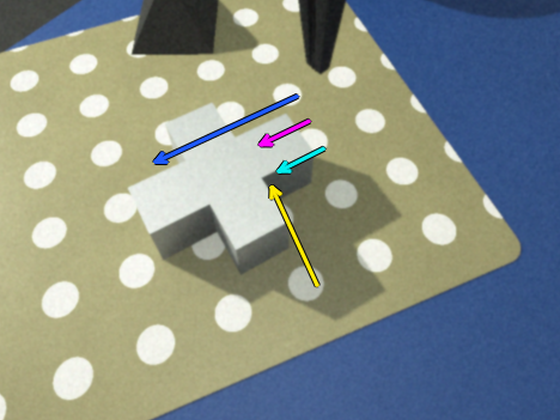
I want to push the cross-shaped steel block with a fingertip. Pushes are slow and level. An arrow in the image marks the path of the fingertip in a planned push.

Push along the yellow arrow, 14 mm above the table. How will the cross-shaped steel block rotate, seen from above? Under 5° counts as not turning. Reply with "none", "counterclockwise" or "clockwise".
counterclockwise
